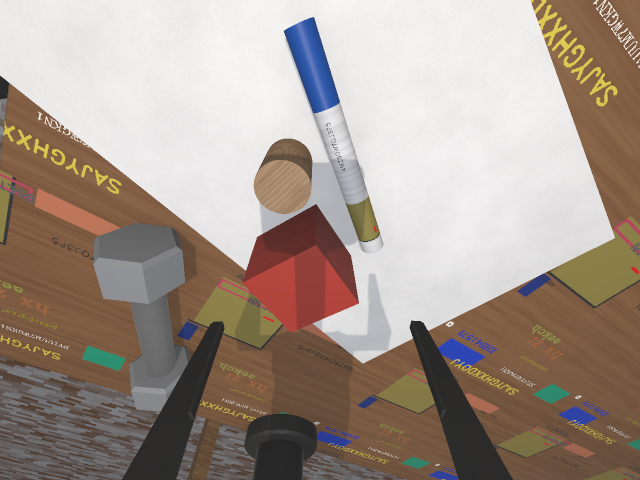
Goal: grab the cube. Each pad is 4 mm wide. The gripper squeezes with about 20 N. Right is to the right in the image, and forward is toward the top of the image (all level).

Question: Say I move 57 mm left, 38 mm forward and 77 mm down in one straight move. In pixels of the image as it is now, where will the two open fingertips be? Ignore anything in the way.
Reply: [147, 171] and [284, 171]

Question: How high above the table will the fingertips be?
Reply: 25 mm

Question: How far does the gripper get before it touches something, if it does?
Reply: About 81 mm
